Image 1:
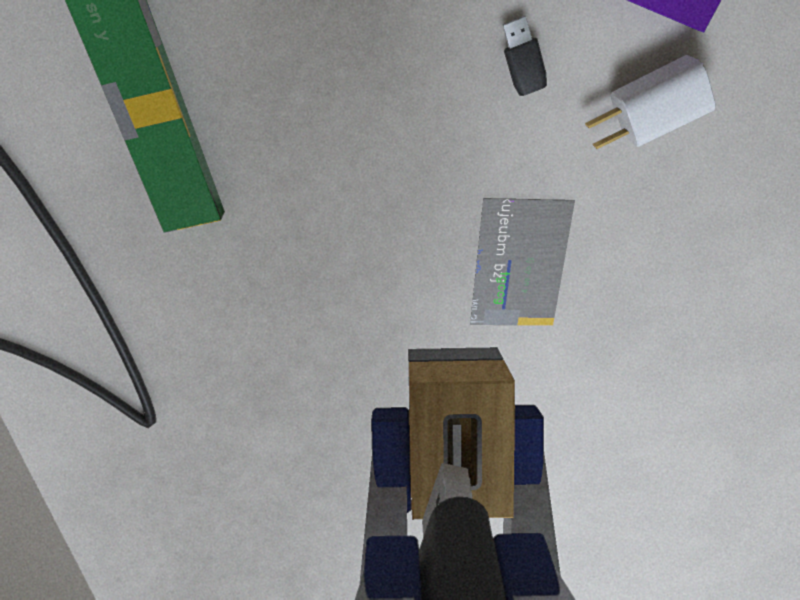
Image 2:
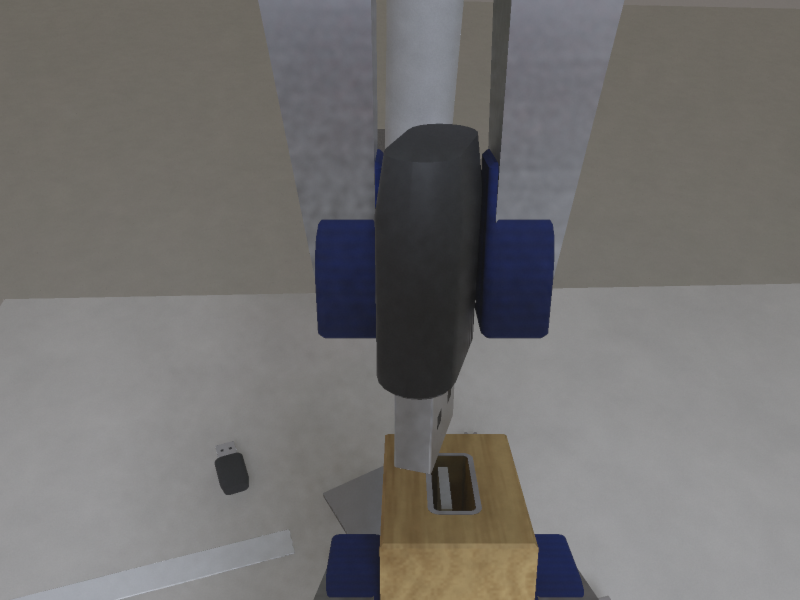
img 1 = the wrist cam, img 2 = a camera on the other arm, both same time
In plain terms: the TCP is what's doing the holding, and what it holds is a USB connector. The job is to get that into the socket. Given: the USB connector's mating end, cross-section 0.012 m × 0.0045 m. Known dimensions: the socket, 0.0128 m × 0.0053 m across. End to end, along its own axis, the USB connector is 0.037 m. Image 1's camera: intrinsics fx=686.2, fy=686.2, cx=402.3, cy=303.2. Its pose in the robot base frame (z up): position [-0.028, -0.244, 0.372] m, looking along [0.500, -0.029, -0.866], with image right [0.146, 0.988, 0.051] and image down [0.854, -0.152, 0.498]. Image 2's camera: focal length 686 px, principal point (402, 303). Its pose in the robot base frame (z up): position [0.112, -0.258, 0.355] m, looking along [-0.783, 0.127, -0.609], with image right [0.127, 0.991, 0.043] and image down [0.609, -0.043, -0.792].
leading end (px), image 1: (444, 495)
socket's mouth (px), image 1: (462, 452)
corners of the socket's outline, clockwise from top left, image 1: (447, 418), (477, 417), (477, 486), (447, 486)
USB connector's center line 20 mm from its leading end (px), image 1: (454, 583)
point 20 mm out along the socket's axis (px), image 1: (474, 508)
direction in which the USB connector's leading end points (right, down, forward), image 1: [-0.01, -0.34, 0.94]
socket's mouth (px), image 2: (451, 481)
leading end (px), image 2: (425, 440)
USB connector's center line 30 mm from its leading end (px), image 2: (431, 209)
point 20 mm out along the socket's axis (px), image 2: (455, 341)
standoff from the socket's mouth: 8.4 mm
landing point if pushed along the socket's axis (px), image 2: (424, 498)
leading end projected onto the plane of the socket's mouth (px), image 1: (441, 472)
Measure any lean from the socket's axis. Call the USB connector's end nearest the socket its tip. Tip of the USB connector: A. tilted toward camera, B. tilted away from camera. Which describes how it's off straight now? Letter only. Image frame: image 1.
A
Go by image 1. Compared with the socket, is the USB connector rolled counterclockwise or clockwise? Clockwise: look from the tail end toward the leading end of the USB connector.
clockwise
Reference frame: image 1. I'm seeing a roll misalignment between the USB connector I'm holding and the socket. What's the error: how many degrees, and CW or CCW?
16° CW
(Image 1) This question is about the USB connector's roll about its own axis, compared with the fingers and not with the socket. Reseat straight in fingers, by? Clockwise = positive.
-16°
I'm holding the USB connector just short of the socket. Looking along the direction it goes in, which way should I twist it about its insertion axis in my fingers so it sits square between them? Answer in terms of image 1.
Counterclockwise
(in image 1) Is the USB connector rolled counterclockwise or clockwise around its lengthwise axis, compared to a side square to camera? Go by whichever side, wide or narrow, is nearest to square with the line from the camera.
clockwise
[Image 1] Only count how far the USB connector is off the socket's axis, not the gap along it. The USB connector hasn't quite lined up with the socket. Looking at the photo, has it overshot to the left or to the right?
It has overshot to the left.
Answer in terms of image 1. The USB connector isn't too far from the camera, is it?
Yes, it is.
